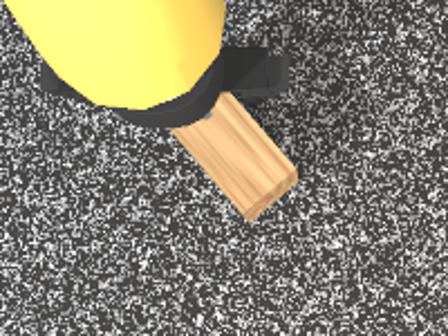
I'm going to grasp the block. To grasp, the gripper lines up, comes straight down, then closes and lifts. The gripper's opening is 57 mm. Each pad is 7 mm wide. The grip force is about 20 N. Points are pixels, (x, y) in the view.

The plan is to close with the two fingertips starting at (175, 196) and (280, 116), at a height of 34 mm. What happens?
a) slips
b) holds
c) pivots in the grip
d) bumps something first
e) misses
b
